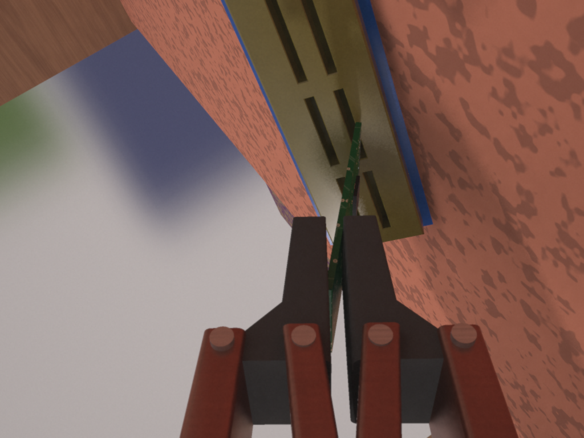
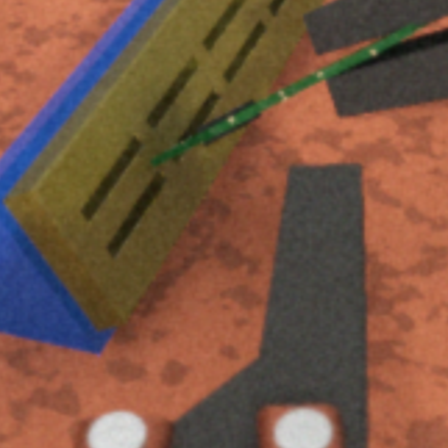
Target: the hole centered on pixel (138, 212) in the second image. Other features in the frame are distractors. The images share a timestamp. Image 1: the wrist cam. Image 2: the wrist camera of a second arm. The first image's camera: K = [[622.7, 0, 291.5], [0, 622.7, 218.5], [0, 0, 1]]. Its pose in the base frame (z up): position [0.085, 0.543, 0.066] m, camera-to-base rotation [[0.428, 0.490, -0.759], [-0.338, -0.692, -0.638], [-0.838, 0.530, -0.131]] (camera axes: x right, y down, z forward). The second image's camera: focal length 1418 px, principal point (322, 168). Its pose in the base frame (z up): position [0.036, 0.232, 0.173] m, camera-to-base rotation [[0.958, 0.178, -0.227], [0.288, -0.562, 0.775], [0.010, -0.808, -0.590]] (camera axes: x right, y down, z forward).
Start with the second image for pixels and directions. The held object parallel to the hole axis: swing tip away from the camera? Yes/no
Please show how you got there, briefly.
If it were straight, the held object would be seen about 55° from end-on
It's seen about 54° from end-on
Its tail end leans 55 - 54 = 1° toward the camera, so its tip points away from the camera
=> No
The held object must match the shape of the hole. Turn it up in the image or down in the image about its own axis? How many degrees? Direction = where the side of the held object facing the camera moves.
Down, 17°
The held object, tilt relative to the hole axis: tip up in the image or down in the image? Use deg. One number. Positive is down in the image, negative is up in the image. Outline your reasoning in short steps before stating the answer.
Tip at (183, 145)
50 mm back along its center line: (392, 37)
If it were straight, that would be at (408, 69)
The difference has a component of 35.2 px up in the image
At about 5.76 px/mm, that's 35.2 / 5.76 = 6.1 mm
Its tail end leans asin(6.1 / 50) = 7° that way, so its tip points down in the image
=> 7
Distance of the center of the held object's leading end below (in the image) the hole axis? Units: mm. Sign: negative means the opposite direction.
-9.2
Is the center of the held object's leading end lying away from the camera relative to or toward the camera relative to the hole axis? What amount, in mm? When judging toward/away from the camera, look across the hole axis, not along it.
Away, 18.0 mm
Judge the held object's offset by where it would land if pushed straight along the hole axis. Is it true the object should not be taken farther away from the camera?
Yes
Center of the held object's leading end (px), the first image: (357, 155)
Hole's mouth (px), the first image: (377, 201)
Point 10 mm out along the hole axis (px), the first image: (378, 223)
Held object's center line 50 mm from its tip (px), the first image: (334, 290)
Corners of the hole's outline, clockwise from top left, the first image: (362, 173), (371, 171), (391, 227), (383, 228)
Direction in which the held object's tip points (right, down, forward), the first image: [0.18, -0.69, 0.70]
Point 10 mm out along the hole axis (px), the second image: (181, 199)
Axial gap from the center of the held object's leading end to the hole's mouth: 1.5 mm
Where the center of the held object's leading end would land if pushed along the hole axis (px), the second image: (177, 147)
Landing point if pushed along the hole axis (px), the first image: (357, 152)
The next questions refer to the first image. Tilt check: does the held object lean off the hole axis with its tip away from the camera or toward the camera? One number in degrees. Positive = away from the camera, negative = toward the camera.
0
